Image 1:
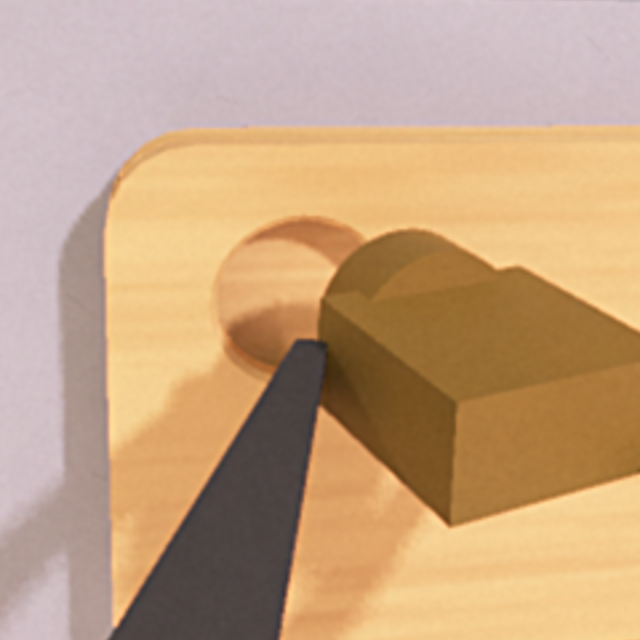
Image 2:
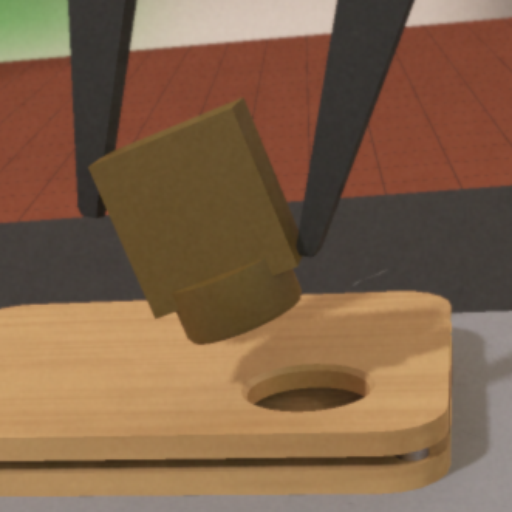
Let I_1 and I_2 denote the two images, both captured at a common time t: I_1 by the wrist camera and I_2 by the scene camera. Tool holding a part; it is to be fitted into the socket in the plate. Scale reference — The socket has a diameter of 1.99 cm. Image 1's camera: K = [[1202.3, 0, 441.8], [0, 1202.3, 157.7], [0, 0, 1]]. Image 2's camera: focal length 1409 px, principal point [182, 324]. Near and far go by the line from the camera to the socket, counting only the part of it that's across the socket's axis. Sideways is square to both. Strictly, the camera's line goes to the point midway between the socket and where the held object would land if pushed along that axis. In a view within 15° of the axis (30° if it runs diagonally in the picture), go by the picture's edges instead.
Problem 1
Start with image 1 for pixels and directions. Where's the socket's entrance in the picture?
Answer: [302, 303]
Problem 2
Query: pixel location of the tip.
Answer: [394, 311]
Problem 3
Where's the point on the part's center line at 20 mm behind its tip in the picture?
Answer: [495, 383]
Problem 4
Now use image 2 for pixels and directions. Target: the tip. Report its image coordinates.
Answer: [246, 318]
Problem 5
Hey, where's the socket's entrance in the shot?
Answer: [307, 386]
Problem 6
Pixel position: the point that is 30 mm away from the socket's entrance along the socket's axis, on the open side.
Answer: [294, 206]
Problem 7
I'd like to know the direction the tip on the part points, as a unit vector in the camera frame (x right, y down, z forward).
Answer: [0.39, 0.90, 0.20]
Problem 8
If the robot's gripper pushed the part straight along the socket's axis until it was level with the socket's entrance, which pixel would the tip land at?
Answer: [252, 395]
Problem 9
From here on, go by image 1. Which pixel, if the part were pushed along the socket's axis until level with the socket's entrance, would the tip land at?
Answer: [374, 273]
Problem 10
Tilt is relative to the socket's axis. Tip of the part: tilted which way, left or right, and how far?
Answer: 16° to the left
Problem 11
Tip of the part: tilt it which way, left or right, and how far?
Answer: 16° to the right
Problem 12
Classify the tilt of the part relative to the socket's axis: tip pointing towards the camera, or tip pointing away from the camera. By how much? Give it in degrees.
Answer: 9° towards
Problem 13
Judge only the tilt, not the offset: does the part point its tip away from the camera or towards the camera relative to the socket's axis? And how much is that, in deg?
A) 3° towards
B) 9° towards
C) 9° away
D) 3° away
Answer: B
